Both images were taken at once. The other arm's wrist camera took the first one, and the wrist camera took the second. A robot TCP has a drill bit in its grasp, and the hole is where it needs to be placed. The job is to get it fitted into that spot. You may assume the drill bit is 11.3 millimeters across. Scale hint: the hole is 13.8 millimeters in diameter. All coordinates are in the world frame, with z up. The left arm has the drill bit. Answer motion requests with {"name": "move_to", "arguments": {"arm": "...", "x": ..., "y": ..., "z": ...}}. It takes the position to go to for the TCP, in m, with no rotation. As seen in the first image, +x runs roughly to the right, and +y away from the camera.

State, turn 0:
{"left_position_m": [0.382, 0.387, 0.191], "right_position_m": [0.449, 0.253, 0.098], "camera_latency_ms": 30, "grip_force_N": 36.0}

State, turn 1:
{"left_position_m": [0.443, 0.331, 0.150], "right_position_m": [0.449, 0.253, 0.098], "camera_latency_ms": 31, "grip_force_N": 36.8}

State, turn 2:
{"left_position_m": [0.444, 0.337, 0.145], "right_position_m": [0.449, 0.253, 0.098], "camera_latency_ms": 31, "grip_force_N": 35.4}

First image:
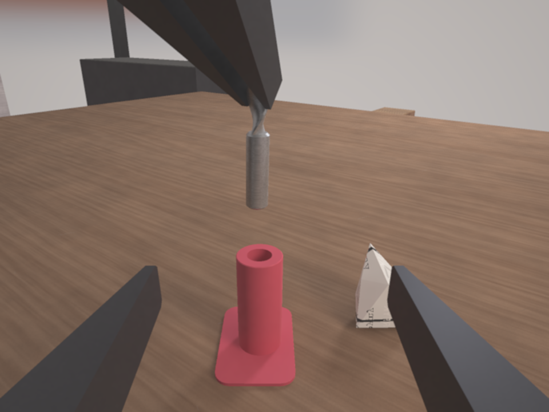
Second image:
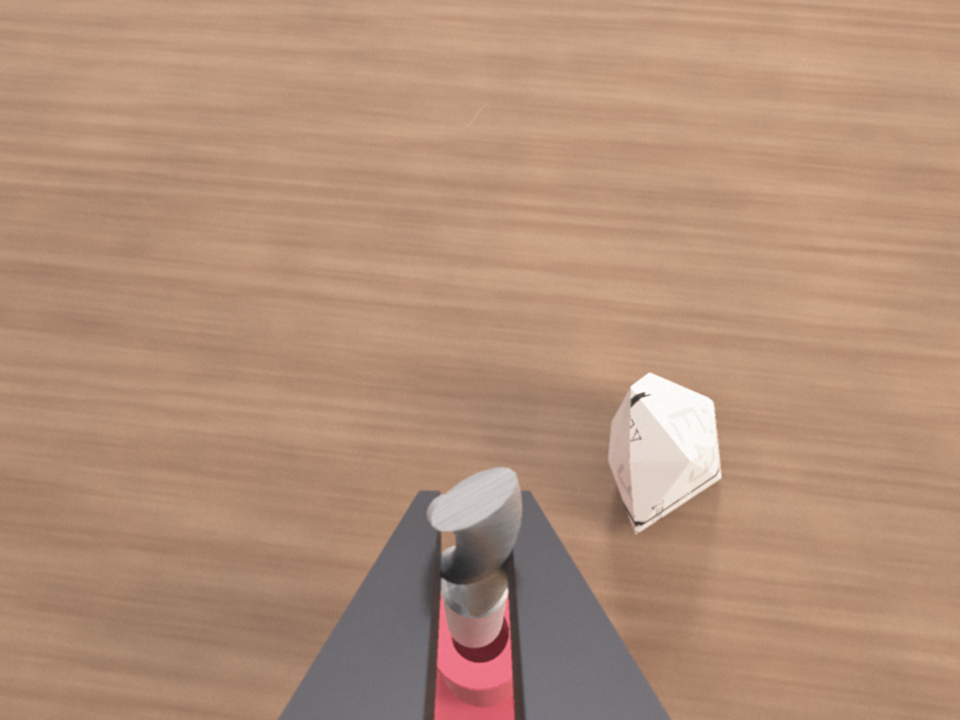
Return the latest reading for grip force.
35.4 N
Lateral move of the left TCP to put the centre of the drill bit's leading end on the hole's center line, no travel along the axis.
{"name": "move_to", "arguments": {"arm": "left", "x": 0.445, "y": 0.338, "z": 0.145}}
